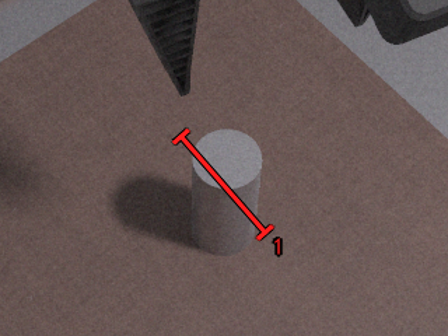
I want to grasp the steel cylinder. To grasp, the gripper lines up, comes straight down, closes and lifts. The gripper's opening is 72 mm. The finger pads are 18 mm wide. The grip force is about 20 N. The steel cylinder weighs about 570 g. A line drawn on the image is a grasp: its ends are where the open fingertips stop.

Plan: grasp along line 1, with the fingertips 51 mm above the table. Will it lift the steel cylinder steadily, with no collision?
Yes
